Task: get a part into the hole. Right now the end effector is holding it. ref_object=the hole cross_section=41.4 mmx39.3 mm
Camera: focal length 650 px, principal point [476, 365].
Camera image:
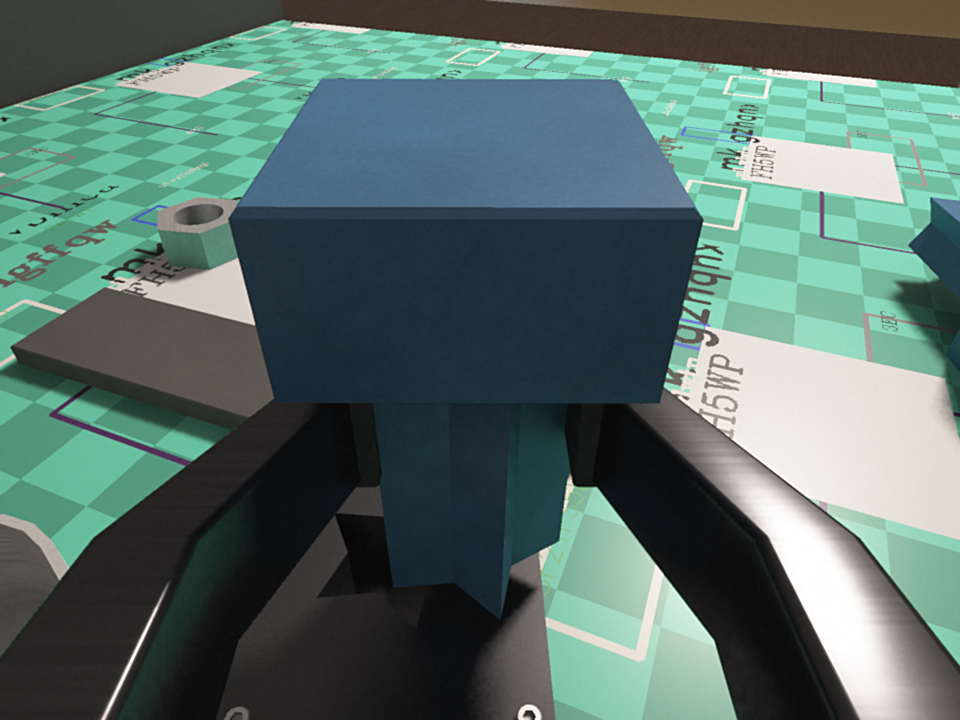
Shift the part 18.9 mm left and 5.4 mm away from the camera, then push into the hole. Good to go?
Yes. It's already straight, so go ahead.
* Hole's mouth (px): [394, 552]
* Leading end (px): [470, 541]
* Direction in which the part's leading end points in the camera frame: [0.00, 0.78, 0.62]
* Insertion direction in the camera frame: [0.00, 0.78, 0.62]
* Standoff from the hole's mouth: 9.3 mm
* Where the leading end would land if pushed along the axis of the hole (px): [470, 563]
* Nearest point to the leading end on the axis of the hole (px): [391, 529]
